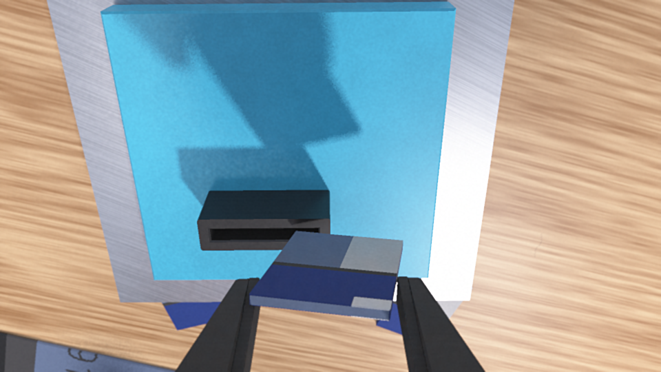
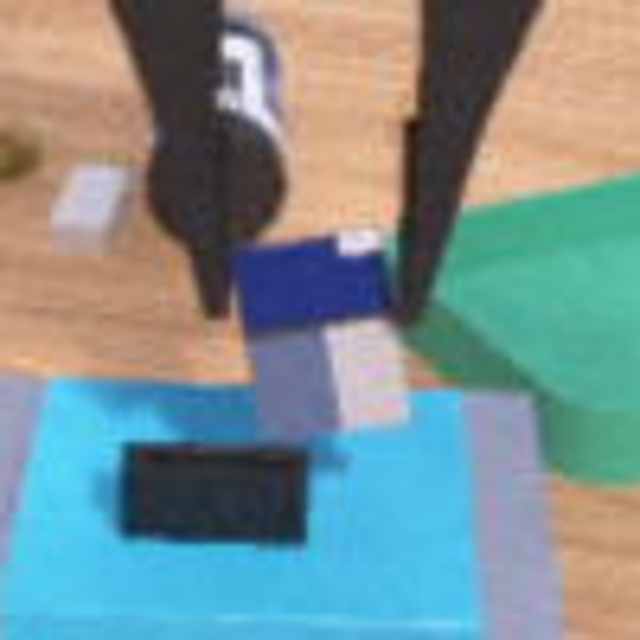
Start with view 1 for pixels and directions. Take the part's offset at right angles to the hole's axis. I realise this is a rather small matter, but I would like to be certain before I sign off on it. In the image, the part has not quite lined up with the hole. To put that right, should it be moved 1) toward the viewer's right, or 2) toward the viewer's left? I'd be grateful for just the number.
2

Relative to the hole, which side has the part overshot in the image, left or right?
Right

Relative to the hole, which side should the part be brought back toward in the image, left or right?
Left

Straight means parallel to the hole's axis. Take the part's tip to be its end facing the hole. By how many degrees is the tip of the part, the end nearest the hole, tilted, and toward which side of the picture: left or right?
12° to the right

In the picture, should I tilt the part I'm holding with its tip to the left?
Yes

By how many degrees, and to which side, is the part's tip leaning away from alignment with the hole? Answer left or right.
12 degrees, right

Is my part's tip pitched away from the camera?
Yes.

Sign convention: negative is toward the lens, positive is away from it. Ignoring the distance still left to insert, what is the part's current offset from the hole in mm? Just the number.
-3.1

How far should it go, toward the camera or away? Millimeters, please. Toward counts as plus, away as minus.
-3.1 mm

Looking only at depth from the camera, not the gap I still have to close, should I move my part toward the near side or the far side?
Toward the far side.
